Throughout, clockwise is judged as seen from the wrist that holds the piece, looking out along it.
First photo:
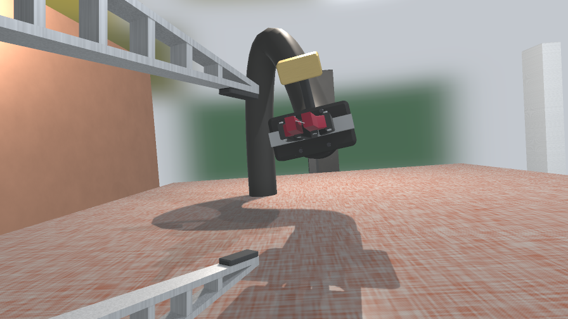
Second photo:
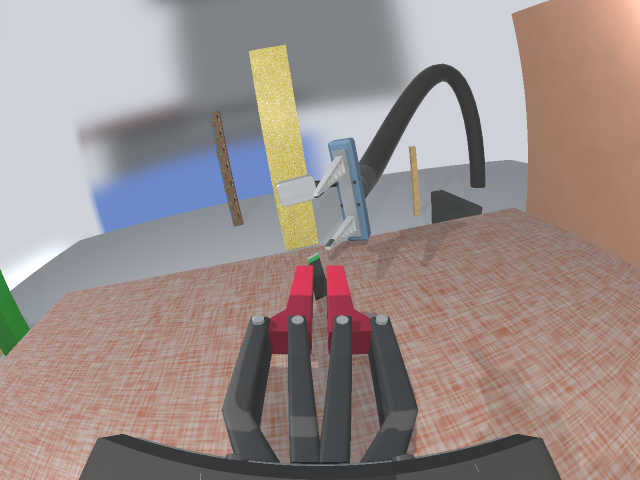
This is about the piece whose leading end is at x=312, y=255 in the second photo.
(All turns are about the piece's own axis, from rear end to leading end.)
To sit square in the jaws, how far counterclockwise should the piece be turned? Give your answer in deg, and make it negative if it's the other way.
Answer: -28

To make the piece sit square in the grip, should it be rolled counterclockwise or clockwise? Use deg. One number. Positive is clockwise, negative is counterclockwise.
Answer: 28
